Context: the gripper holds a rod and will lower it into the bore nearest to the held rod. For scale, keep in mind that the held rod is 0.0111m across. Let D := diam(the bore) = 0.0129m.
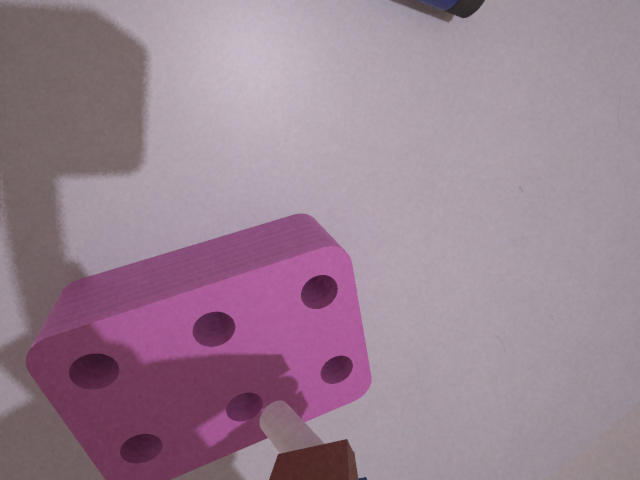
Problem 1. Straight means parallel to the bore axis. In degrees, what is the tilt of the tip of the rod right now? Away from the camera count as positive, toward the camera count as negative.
+7.3°
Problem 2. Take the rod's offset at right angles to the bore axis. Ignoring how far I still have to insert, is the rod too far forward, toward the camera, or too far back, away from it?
It's too far forward.
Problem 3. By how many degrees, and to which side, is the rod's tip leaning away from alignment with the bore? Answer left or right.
16.9 degrees, left
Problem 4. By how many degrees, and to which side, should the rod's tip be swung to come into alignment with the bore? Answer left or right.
16.9 degrees, right
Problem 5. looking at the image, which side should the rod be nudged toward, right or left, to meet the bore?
left
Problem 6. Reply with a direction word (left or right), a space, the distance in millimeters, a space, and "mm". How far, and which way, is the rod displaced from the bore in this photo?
right 8 mm
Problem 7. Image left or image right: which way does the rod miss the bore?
Image right
